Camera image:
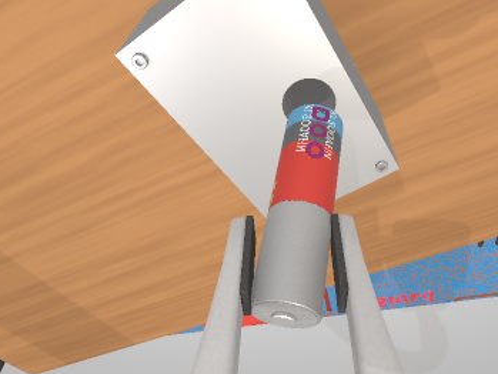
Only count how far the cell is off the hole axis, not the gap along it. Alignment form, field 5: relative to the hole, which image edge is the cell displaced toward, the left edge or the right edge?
Right edge
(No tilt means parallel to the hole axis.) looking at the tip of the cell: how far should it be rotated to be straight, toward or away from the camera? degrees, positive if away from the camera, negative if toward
+13°
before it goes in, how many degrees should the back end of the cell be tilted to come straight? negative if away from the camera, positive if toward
+13°
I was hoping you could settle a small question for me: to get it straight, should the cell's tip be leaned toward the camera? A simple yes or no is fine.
No
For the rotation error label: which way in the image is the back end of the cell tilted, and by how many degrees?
Left, 11°
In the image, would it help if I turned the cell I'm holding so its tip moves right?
No
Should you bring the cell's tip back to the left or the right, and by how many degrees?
The left, 11°
